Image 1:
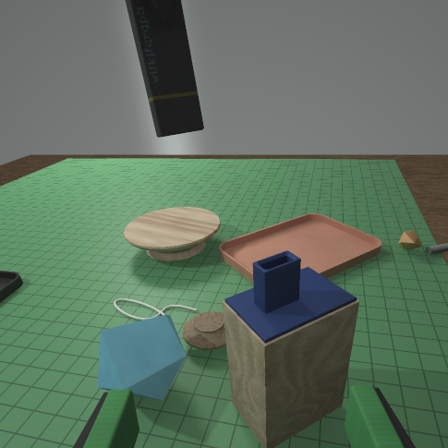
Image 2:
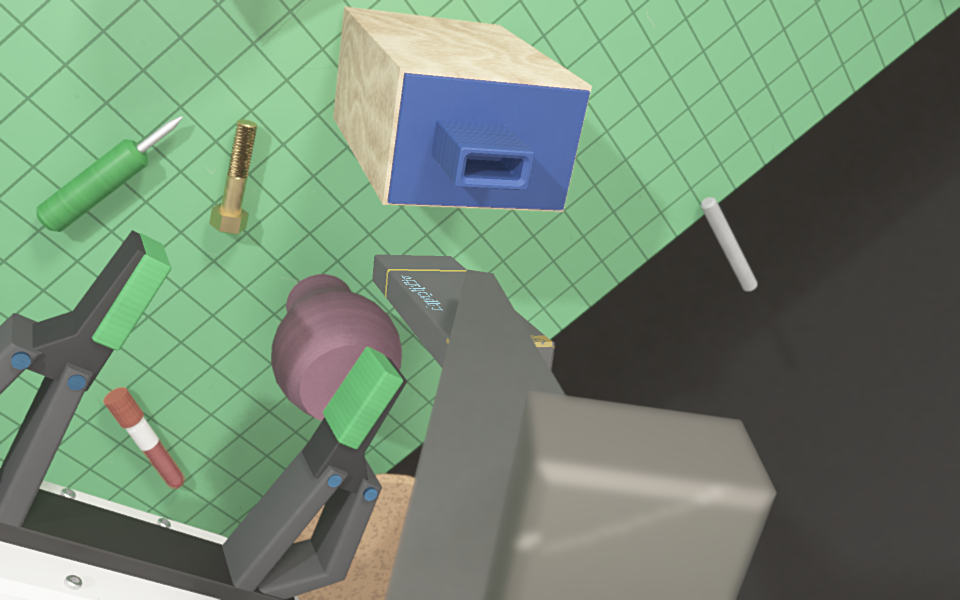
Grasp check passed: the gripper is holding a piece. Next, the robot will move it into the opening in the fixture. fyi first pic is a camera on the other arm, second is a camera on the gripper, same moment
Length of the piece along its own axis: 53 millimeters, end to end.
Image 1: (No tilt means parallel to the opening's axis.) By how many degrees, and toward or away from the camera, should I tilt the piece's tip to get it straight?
9 degrees, away from the camera.

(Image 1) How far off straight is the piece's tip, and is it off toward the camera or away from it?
9°, toward the camera

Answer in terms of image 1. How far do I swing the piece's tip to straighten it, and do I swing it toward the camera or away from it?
9°, away from the camera

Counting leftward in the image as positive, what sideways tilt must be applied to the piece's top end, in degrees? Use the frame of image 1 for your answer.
-6°

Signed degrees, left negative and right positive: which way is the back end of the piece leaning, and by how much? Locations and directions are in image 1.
-6°

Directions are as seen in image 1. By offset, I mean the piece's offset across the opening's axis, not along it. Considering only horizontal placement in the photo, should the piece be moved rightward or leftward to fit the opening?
It should be moved rightward.

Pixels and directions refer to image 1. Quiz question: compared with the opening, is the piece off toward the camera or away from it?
Toward it

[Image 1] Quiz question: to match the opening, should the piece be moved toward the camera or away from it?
Away from it
